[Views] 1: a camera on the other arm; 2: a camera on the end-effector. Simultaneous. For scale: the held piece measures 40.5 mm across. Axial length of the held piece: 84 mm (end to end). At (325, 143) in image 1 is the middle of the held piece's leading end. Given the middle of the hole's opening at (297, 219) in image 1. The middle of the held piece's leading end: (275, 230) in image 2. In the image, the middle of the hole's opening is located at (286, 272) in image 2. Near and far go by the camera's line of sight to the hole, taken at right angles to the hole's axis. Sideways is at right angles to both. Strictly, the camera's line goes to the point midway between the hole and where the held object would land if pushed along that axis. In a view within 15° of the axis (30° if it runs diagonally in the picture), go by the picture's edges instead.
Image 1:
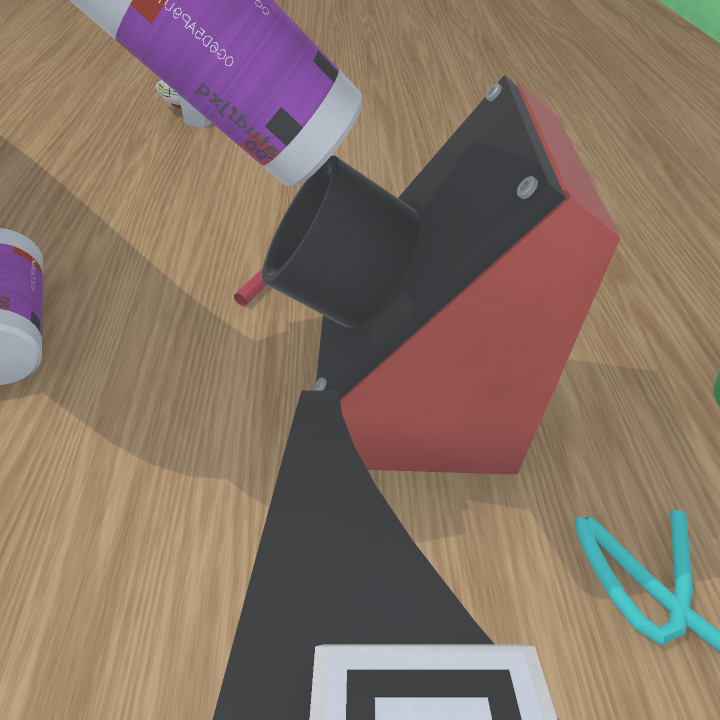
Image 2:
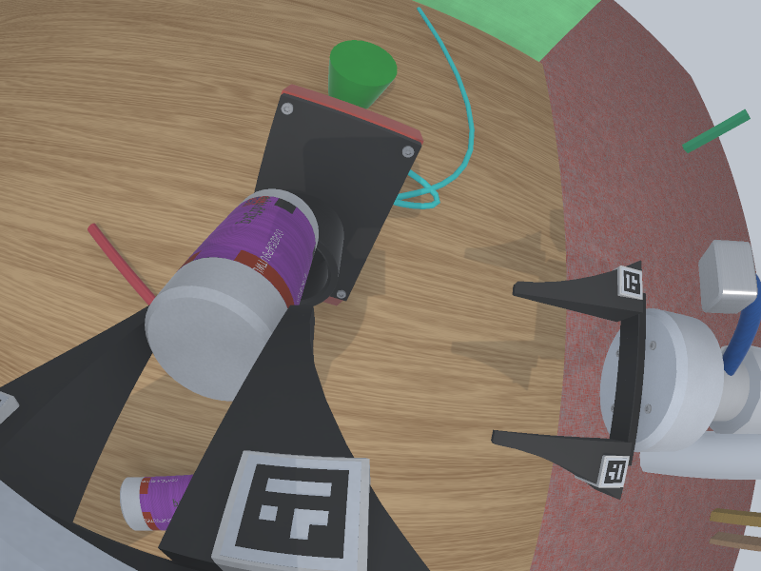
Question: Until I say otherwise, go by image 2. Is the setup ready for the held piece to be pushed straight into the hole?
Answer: No. Tilt the held piece's rear end 3 degrees right and 8 degrees away from the camera, pivoting on its leading end. Shift the held piece 12.2 mm right and 25.4 mm away from the camera. Then guide it straight in.
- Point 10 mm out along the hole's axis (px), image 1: (273, 205)
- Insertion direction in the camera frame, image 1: [0.81, 0.41, 0.41]
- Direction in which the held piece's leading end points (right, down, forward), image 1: [0.71, 0.52, 0.47]
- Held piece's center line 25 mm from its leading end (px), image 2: (261, 254)
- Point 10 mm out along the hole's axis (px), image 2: (282, 284)
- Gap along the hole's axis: 5.2 mm
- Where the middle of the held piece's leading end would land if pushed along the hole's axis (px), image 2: (278, 224)
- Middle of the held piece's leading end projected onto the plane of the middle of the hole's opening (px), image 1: (338, 151)

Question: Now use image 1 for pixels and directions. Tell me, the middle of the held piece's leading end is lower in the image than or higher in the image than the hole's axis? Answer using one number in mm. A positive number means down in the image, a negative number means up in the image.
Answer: -28.1

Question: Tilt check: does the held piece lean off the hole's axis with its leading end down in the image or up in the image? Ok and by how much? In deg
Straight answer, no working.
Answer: 9 degrees down
